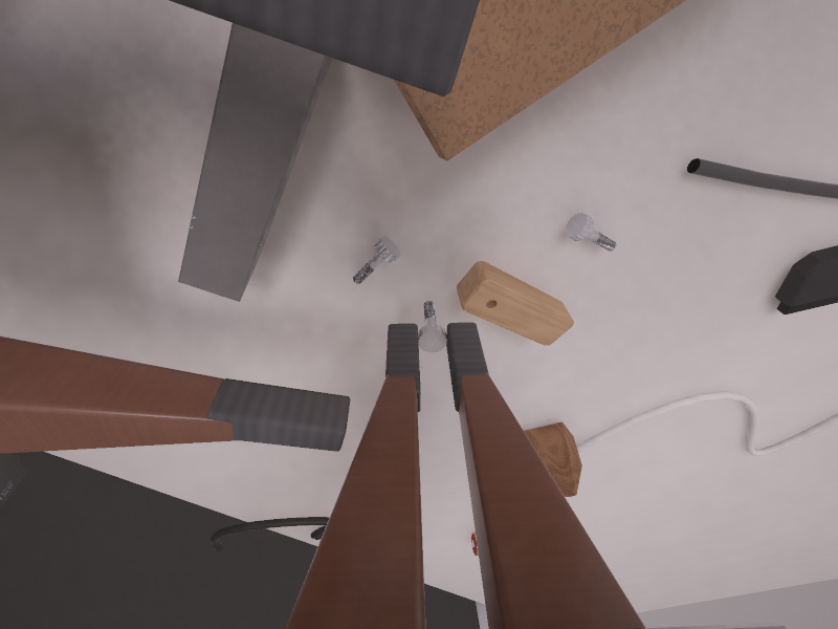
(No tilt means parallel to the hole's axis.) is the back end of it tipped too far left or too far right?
left
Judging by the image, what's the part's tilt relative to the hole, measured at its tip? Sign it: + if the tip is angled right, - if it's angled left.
2°
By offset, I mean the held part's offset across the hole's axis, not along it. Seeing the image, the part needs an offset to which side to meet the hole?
The right
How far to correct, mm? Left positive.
-22.8 mm
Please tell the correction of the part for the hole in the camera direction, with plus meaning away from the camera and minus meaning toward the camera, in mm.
+12.7 mm
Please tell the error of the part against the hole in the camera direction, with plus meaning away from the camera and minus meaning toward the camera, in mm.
-12.7 mm
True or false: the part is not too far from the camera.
True
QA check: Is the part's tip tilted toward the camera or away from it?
The tip is tilted 5° away from the camera.
